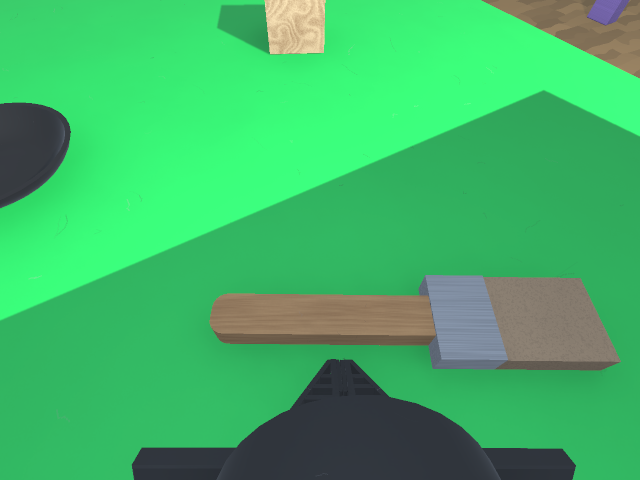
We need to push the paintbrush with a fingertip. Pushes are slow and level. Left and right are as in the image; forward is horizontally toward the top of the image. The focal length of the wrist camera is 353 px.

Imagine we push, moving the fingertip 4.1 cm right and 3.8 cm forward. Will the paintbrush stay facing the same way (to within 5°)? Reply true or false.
false
